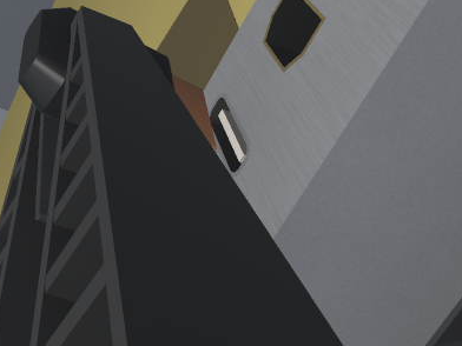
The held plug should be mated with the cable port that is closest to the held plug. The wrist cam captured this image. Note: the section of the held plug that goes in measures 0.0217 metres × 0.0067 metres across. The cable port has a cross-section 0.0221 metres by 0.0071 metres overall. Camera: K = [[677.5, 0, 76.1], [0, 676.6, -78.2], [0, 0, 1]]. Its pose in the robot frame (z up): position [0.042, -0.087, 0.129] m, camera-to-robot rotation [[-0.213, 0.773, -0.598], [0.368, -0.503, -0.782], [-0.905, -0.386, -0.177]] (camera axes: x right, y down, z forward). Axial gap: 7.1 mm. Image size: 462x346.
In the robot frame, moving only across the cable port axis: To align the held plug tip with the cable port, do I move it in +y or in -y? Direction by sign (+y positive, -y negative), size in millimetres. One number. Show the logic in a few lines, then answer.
Move down in the image ≈ -0.9 mm, along [0.91, -0.42, 0.00]
Move away from the camera ≈ 1.6 mm, along [-0.42, -0.91, 0.00]
y: -0.9 × -0.42 + 1.6 × -0.91 = -1.1 mm
Final answer: -1.1

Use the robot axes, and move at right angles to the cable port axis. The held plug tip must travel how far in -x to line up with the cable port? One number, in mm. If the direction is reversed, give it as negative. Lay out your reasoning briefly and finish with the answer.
Move down in the image ≈ -0.9 mm, along [0.91, -0.42, 0.00]
Move away from the camera ≈ 1.6 mm, along [-0.42, -0.91, 0.00]
x: -0.9 × 0.91 + 1.6 × -0.42 = -1.5 mm
Final answer: 1.5

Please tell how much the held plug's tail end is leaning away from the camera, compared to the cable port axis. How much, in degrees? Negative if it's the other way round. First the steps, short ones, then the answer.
If it were straight, the held plug would be seen about 64° from end-on
It's seen about 62° from end-on
Its tail end leans 64 - 62 = 2° toward the camera, so its leading end points away from the camera
Final answer: -2

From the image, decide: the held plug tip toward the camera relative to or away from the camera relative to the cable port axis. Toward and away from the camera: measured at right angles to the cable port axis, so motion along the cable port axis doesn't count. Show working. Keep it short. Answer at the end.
Leading end at (201, 127), cable port at (227, 132)
Gap along the axis ≈ 7.1 mm
Pushed straight in, it lands at (229, 137)
Its miss has a component of 3.6 px toward the camera
Scale that way ≈ 2.2 px/mm
Offset = 3.6 / 2.2 = 1.6 mm
Final answer: toward

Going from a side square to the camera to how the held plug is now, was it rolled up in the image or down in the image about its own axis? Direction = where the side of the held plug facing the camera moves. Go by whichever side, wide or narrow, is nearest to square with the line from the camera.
down

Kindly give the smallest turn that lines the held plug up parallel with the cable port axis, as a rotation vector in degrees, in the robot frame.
[4, 3, 0]

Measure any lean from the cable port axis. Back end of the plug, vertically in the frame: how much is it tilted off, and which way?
5°, up

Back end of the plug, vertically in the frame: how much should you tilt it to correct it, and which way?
5°, down

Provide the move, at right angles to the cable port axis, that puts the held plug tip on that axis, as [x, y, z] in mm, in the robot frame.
[-1.5, -1.1, 0.0]

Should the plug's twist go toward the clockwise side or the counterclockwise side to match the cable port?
counterclockwise

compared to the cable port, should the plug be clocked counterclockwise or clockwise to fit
counterclockwise

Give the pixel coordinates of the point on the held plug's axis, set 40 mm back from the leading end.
(42, 50)

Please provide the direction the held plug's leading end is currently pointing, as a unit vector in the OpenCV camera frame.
[0.86, 0.46, 0.20]

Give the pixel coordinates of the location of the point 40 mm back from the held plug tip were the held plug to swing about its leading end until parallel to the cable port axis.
(35, 63)
